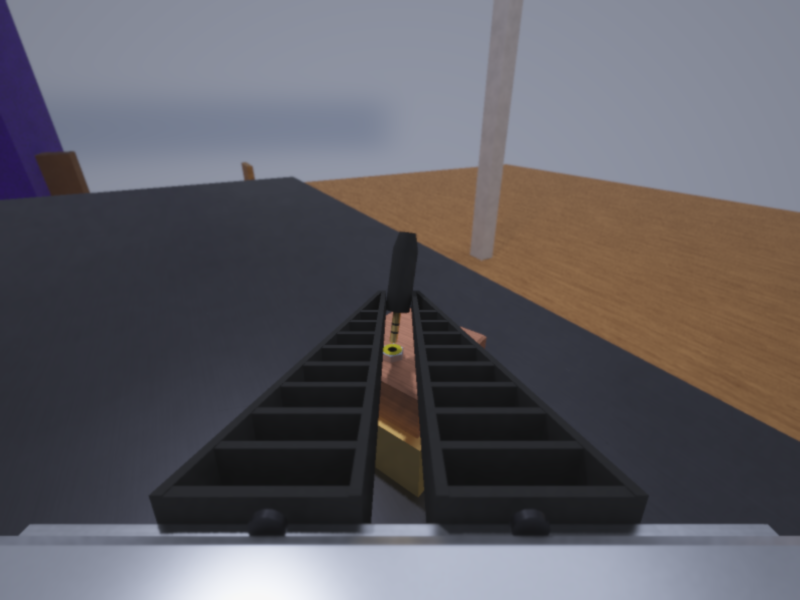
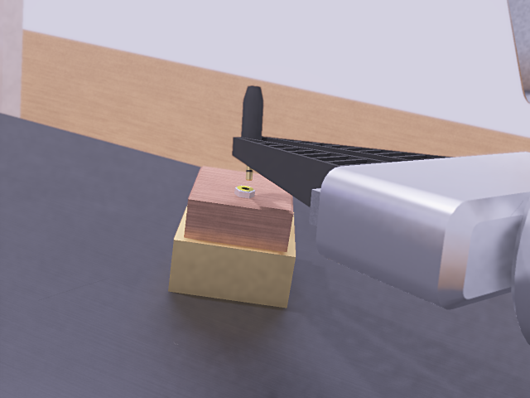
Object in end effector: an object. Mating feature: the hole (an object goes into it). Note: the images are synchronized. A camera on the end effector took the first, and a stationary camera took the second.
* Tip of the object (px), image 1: (393, 342)
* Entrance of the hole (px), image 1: (392, 349)
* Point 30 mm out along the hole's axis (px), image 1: (391, 287)
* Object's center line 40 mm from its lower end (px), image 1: (405, 248)
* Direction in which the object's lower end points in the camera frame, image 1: [-0.13, 0.98, 0.16]
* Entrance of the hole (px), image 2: (245, 188)
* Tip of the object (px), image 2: (248, 180)
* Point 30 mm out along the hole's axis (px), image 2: (253, 130)
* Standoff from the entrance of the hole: 4.7 mm
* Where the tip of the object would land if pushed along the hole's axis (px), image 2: (247, 189)
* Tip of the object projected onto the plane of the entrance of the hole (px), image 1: (393, 351)

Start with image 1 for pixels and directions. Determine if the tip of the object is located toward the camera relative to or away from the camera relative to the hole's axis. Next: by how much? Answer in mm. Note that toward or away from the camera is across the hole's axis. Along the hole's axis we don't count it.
Toward, 1.6 mm

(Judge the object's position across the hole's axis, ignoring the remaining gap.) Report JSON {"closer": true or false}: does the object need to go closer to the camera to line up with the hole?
{"closer": false}

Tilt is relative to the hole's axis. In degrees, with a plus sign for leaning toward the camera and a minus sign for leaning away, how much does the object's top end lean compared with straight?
-18°

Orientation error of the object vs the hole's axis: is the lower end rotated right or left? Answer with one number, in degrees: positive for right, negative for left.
-8

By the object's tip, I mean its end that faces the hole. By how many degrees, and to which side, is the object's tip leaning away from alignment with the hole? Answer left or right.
8 degrees, left
